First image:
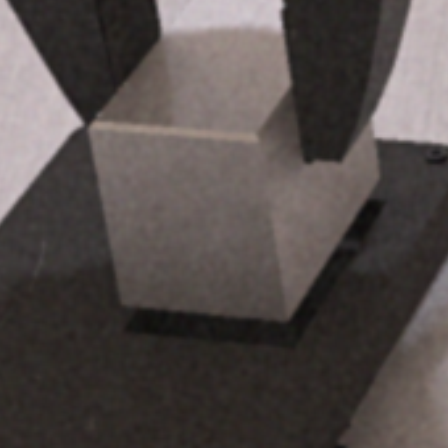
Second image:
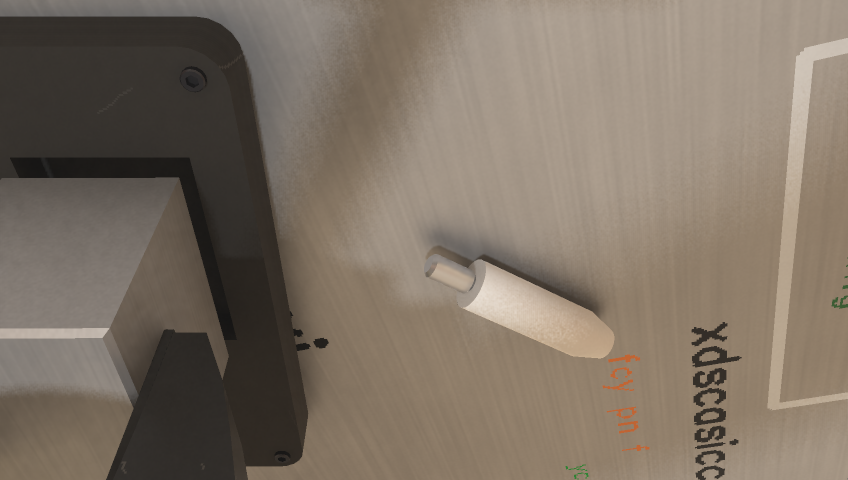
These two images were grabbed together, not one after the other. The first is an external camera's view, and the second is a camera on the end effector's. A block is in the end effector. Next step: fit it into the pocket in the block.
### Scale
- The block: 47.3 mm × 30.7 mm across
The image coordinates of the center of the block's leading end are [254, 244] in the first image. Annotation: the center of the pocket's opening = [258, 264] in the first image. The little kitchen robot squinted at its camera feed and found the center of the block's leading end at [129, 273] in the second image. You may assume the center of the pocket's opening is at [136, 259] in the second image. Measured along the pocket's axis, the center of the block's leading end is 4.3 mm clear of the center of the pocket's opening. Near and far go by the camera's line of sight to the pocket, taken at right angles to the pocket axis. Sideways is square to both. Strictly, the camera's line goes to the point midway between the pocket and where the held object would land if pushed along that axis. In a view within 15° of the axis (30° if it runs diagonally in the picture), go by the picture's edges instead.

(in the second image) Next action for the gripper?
It's lined up and straight, so guide it straight in.

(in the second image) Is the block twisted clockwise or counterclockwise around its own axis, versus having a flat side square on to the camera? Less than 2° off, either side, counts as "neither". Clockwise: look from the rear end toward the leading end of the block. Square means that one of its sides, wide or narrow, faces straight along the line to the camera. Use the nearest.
counterclockwise
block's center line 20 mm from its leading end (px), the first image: [239, 146]
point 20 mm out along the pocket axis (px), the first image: [242, 167]
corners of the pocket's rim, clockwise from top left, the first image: [224, 186], [388, 200], [294, 348], [121, 332]
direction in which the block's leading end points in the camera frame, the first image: [0.06, 0.83, 0.55]
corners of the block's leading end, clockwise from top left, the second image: [11, 179], [176, 179], [224, 350], [91, 350]
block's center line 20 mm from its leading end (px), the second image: [92, 352]
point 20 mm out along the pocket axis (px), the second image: [100, 333]
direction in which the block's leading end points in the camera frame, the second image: [0.00, -0.64, 0.77]
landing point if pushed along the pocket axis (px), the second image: [136, 259]
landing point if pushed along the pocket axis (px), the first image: [258, 264]

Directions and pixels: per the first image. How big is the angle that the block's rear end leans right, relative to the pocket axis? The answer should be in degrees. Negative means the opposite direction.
0
